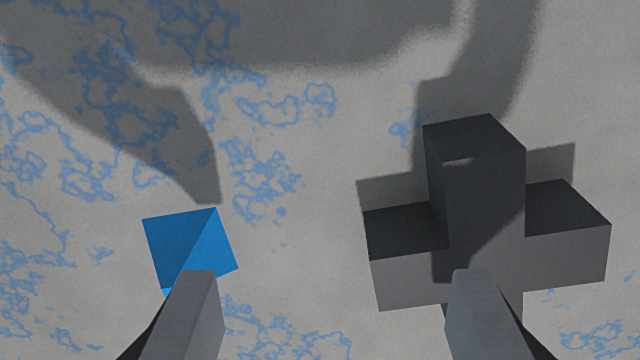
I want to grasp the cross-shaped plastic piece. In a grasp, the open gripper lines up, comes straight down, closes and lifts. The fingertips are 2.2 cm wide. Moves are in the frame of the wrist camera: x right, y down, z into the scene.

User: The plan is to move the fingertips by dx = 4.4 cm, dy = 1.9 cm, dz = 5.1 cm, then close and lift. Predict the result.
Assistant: It's held firmly, and lifts cleanly.

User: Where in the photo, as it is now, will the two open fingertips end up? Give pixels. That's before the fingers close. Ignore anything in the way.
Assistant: [353, 312] and [515, 312]

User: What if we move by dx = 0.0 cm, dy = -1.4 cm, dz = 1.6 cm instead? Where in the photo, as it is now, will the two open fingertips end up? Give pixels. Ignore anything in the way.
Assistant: [232, 246] and [433, 245]

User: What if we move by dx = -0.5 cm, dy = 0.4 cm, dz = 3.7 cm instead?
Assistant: [230, 285] and [404, 284]

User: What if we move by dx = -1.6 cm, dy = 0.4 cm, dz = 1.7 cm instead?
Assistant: [186, 298] and [384, 297]

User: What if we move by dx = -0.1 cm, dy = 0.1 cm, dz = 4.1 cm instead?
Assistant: [243, 273] and [412, 273]

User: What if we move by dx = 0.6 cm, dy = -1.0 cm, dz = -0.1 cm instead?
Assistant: [240, 268] and [469, 267]
